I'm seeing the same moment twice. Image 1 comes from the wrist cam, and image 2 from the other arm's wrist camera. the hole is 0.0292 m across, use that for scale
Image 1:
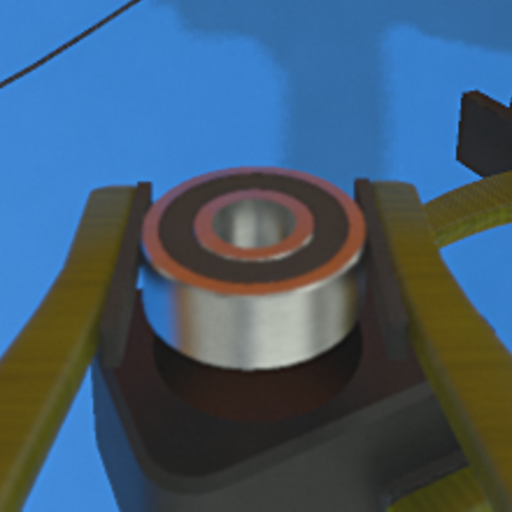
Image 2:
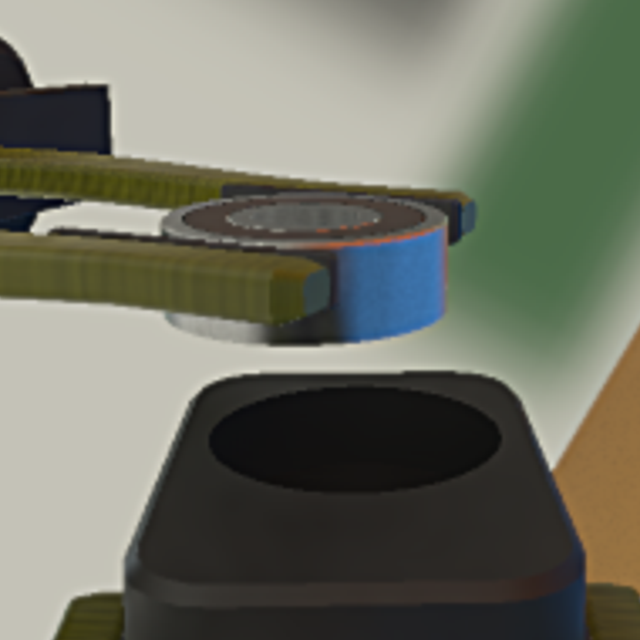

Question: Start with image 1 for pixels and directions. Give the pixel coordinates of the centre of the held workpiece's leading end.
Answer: (254, 285)
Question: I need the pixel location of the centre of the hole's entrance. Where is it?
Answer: (258, 335)
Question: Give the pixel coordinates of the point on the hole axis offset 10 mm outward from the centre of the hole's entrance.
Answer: (257, 273)
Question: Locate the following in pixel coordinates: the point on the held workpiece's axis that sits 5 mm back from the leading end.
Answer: (254, 251)
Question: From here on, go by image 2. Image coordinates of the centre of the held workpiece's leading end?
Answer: (306, 306)
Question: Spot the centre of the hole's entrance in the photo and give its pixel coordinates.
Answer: (355, 433)
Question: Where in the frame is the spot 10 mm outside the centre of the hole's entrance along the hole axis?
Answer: (355, 336)
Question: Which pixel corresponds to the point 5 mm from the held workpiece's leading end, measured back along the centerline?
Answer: (305, 257)
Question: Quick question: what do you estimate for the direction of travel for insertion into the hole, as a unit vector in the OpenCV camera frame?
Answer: [0.00, 0.98, 0.19]
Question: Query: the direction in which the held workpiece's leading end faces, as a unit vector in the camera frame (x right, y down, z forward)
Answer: [0.00, 0.98, 0.19]
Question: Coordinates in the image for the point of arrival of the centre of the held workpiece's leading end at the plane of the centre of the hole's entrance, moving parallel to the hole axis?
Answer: (307, 423)
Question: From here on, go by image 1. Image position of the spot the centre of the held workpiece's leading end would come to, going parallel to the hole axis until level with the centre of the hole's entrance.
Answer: (255, 366)
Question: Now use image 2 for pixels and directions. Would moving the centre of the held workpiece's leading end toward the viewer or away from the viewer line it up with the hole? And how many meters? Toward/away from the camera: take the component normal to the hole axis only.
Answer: Toward, 0.003 m
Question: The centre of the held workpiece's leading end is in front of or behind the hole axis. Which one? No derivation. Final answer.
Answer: Behind
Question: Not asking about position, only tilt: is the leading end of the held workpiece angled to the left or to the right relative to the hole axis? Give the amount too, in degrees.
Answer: 0.0°
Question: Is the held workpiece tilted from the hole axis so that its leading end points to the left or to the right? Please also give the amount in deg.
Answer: 0.0°
